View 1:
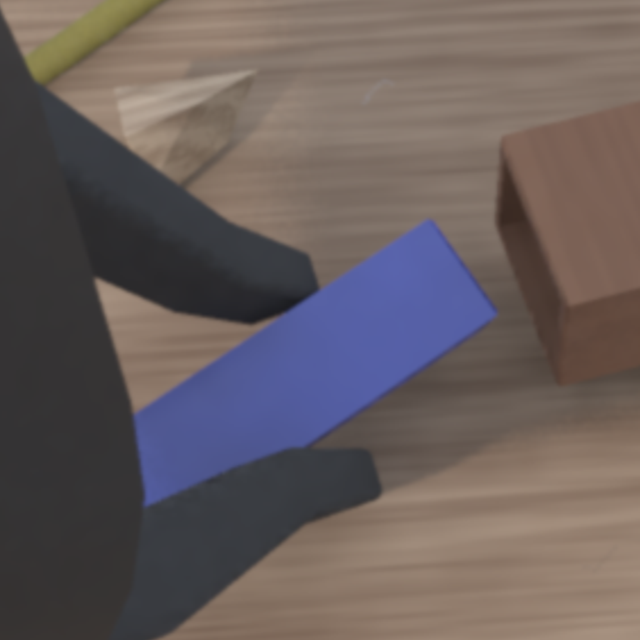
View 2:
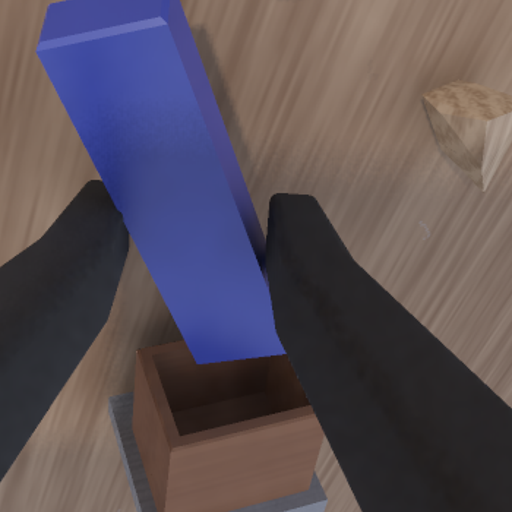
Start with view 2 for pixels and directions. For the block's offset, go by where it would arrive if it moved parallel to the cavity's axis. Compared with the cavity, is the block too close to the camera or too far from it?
Too far
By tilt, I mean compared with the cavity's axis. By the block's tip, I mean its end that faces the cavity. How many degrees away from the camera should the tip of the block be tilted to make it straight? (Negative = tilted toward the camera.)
-9.1°
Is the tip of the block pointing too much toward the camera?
No
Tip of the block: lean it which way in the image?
Left
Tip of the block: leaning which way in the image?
Right
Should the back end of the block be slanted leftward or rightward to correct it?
It should be slanted rightward.
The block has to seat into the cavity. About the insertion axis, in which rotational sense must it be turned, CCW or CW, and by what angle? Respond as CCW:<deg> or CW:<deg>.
CCW:20.8
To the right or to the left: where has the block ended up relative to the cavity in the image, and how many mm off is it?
To the right, 1.1 mm
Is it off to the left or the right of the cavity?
right
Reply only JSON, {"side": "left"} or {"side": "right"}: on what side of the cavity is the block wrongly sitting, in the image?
{"side": "right"}
